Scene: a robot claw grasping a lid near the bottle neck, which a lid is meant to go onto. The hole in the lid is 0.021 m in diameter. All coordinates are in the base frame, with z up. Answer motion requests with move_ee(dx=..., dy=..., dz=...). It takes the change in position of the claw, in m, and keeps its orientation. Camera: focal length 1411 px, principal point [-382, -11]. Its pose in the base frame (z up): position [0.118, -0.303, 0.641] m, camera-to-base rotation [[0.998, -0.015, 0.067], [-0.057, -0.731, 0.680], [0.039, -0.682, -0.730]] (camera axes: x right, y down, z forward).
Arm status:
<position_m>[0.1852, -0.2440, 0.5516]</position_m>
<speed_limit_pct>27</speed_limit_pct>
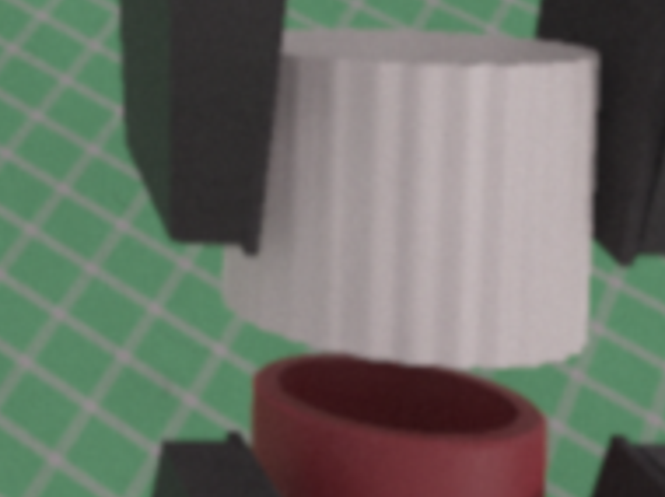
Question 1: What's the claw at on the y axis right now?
-0.2440
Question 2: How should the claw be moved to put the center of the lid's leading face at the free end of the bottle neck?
move_ee(dx=0.0001, dy=-0.0043, dz=-0.0045)
